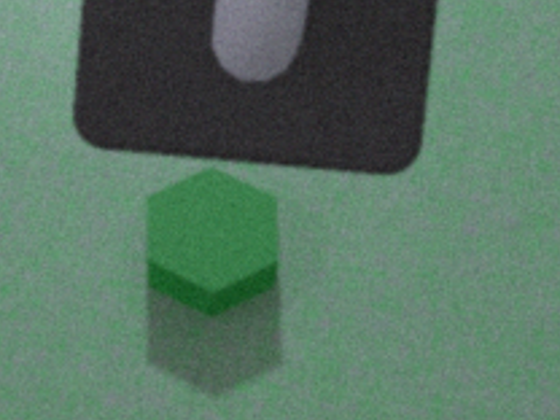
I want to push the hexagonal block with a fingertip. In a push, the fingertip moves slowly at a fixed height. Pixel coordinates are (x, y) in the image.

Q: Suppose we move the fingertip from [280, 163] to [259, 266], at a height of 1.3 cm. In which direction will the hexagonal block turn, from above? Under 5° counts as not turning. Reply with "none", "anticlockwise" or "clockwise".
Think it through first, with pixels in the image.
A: In the image, it goes mostly down.
The center of mass is at [211, 241]. Projected to the push's height, it's at [211, 236].
The push's line passes right of the center of mass.
Pushing down, right of the center of mass, turns it clockwise.
Answer: clockwise
